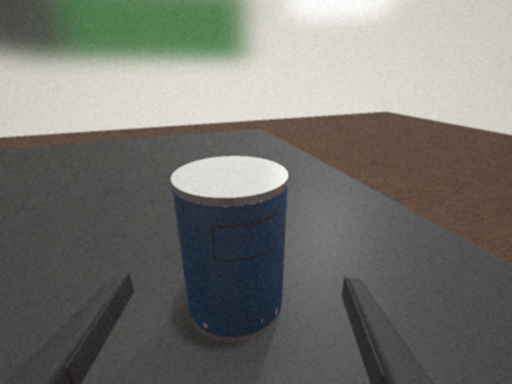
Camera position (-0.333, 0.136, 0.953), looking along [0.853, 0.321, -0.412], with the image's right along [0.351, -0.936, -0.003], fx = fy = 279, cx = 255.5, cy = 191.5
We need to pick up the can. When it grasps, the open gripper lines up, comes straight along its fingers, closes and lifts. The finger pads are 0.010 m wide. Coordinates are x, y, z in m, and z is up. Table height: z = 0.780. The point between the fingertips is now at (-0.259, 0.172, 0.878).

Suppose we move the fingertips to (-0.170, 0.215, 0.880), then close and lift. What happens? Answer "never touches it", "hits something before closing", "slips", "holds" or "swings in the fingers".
holds

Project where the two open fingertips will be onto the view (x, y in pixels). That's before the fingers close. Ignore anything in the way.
(175, 180) and (290, 181)

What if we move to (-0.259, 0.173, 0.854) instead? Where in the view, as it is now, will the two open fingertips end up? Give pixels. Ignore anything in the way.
(142, 326) and (334, 330)

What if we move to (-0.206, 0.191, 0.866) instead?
(176, 229) and (314, 231)

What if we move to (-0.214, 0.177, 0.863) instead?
(189, 247) and (336, 249)

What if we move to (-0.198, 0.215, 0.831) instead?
(159, 260) and (276, 262)

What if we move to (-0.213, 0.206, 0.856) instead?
(150, 245) and (285, 247)

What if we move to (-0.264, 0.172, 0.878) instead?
(120, 292) and (341, 296)

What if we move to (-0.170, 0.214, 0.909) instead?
(171, 140) and (294, 140)
